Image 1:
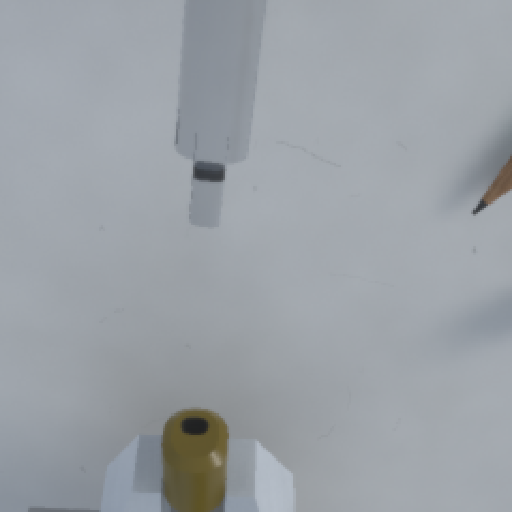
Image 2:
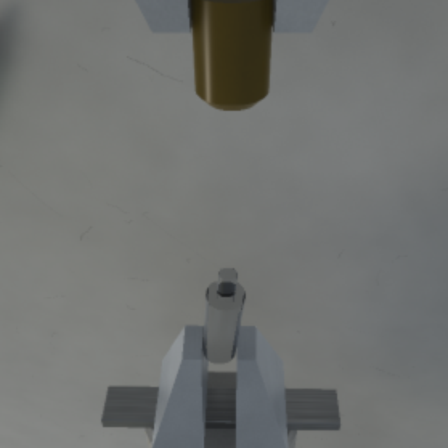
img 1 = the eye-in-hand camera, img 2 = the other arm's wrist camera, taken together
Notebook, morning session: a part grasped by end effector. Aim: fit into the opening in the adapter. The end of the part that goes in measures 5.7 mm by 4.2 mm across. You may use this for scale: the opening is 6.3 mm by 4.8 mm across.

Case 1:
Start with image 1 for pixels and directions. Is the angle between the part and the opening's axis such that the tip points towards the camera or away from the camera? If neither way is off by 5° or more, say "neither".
towards
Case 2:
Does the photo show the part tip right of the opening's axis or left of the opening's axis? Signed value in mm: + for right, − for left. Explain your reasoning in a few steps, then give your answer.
Tip at (203,222), opening at (194,425)
Gap along the axis ≈ 58.6 mm
Pushed straight in, it lands at (201,410)
Its miss has a component of 7.1 px right
Scale that way ≈ 4.25 px/mm
Offset = 7.1 / 4.25 = 1.7 mm
Answer: 1.7
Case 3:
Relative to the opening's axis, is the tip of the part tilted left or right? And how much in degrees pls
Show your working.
Tip at (203,222)
30 mm back along its center line: (220,53)
If it were straight, that would be at (205,72)
The difference has a component of 15.5 px right
At about 6.38 px/mm, that's 15.5 / 6.38 = 2.4 mm
Its back end leans asin(2.4 / 30) = 5° that way, so its tip points left
Answer: left, 5°
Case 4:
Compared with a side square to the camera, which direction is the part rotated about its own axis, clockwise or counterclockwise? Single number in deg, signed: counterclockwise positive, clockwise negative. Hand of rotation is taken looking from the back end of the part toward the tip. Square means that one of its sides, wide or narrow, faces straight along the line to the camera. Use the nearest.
-3
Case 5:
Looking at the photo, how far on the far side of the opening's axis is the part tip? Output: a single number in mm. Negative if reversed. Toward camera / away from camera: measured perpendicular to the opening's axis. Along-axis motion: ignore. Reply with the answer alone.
4.2
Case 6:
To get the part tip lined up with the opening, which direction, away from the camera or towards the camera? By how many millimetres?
towards, 4.2 mm
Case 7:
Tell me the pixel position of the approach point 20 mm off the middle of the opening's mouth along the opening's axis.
(194,372)
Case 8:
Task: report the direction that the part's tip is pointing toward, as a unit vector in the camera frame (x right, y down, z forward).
[-0.11, 0.86, 0.50]
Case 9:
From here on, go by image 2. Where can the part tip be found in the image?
(228,273)
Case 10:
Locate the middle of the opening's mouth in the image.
(233,91)
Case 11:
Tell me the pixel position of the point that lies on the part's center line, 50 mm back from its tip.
(220,341)
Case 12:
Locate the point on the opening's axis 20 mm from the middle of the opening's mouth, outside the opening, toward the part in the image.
(233,170)
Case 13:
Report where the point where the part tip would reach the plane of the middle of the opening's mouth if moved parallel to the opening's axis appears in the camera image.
(227,82)
